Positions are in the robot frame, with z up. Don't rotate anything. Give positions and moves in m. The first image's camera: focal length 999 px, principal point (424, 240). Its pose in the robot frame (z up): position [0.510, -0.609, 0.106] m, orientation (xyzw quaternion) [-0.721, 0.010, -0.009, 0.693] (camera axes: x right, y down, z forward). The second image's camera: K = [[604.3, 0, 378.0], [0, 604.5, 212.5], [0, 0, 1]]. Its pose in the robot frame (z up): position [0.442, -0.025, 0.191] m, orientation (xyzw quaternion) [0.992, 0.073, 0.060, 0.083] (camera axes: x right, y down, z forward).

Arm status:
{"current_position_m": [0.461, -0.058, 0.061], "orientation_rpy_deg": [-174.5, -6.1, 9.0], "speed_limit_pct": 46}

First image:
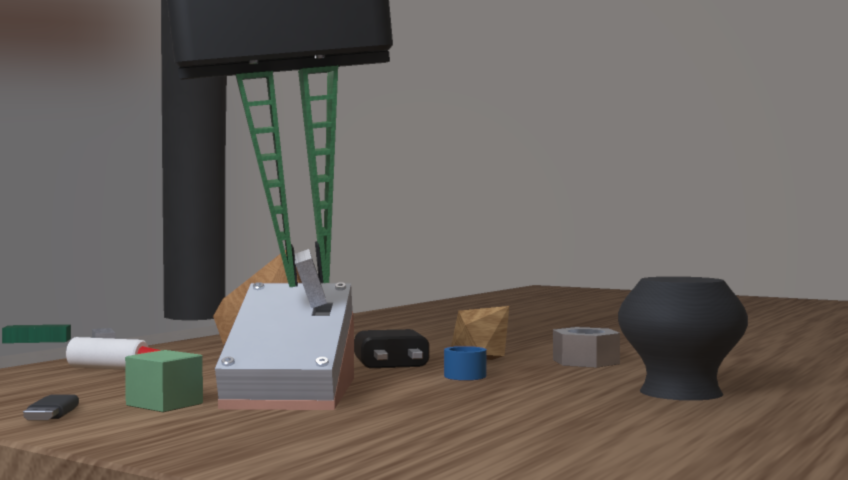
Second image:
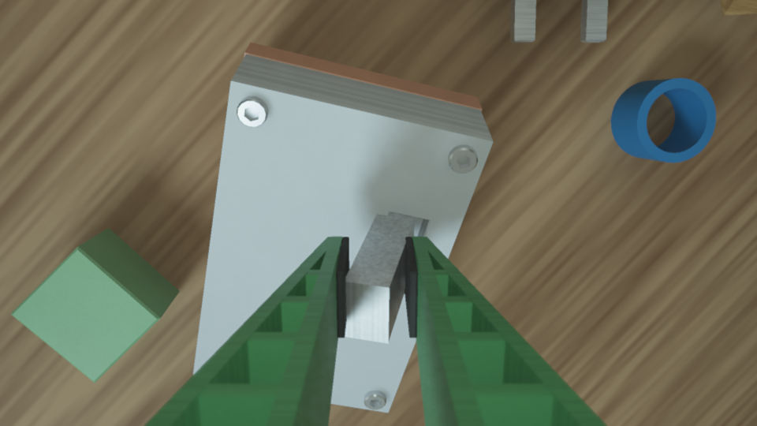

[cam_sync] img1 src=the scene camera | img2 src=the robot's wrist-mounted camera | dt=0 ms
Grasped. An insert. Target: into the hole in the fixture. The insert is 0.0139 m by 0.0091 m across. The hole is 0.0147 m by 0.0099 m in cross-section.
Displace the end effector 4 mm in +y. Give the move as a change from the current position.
[0.000, 0.004, 0.000]
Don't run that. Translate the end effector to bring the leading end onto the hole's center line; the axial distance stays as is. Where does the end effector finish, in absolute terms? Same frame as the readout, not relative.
[0.463, -0.060, 0.060]
